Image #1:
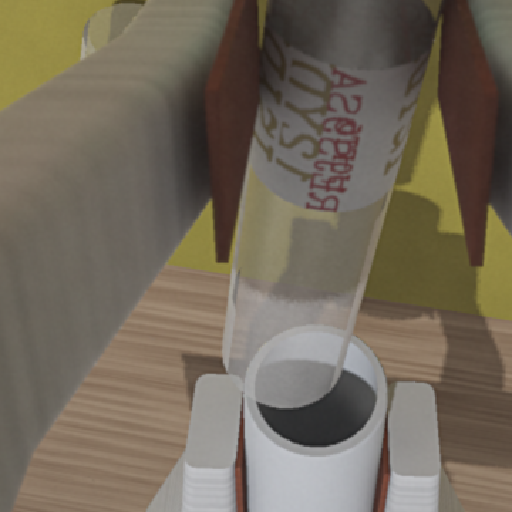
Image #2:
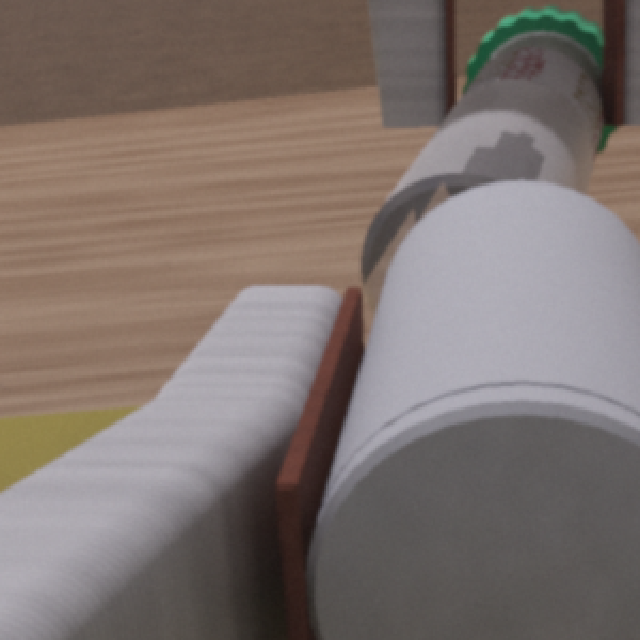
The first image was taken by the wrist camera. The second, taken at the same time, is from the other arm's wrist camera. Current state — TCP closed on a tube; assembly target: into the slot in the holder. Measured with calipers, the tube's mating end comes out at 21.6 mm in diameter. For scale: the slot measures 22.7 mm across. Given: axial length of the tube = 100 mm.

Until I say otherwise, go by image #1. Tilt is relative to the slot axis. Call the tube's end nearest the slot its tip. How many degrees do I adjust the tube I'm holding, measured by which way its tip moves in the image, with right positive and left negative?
6°
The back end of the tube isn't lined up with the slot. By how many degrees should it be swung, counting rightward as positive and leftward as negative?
-6°
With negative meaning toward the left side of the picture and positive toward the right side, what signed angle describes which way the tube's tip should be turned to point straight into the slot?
+6°
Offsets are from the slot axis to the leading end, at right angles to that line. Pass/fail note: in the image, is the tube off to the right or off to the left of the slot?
Off to the left
